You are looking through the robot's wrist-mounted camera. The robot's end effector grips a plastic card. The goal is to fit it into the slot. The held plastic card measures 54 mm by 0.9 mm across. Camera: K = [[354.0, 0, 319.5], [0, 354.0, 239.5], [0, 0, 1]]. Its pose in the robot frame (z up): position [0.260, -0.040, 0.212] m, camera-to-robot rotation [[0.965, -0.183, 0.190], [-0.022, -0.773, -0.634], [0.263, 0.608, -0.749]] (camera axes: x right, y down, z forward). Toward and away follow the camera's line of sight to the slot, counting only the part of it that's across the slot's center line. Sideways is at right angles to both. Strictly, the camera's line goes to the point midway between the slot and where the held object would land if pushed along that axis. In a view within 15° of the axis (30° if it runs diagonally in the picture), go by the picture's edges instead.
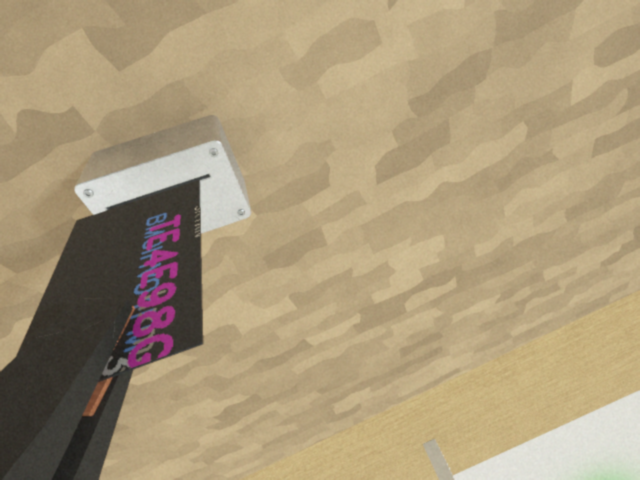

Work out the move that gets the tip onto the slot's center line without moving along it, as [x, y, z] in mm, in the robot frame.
[1.6, -14.1, 0.0]

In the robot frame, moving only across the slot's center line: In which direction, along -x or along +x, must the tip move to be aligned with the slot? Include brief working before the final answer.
Move right ≈ 7.5 mm, along [0.90, -0.43, 0.00]
Move to the far side ≈ 12.0 mm, along [-0.43, -0.90, 0.00]
x: 7.5 × 0.9 + 12.0 × -0.43 = 1.6 mm
Final answer: +x

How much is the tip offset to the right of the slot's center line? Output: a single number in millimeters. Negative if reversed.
-7.5

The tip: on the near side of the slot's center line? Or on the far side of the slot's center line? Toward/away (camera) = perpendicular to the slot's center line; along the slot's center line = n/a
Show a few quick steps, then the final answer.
Tip at (139, 200), slot at (158, 192)
Gap along the axis ≈ 29.7 mm
Pushed straight in, it lands at (146, 168)
Its miss has a component of 20.8 px to the near side
Scale that way ≈ 1.73 px/mm
Offset = 20.8 / 1.73 = 12.0 mm
Final answer: near side

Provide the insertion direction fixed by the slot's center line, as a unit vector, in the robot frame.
[0.00, 0.00, -1.00]

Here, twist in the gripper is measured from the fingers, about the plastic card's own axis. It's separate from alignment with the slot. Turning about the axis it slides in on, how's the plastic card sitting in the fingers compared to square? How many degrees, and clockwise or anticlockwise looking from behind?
10 degrees anticlockwise

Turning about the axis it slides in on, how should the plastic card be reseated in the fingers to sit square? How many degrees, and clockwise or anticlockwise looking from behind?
10 degrees clockwise

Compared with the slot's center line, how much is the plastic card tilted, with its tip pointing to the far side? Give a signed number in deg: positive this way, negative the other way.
0

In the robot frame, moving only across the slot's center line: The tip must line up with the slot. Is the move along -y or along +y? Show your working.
Move right ≈ 7.5 mm, along [0.90, -0.43, 0.00]
Move to the far side ≈ 12.0 mm, along [-0.43, -0.90, 0.00]
y: 7.5 × -0.43 + 12.0 × -0.9 = -14.0 mm
Final answer: -y

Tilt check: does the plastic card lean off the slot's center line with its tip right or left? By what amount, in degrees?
0 deg

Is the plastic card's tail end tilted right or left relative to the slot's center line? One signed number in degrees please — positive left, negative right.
0

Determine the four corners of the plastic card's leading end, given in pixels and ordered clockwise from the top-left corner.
(79, 218), (196, 180), (197, 182), (81, 220)

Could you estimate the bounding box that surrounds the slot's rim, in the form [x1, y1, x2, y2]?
[106, 174, 209, 211]

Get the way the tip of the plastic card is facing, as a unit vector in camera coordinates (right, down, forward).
[-0.26, -0.61, 0.75]
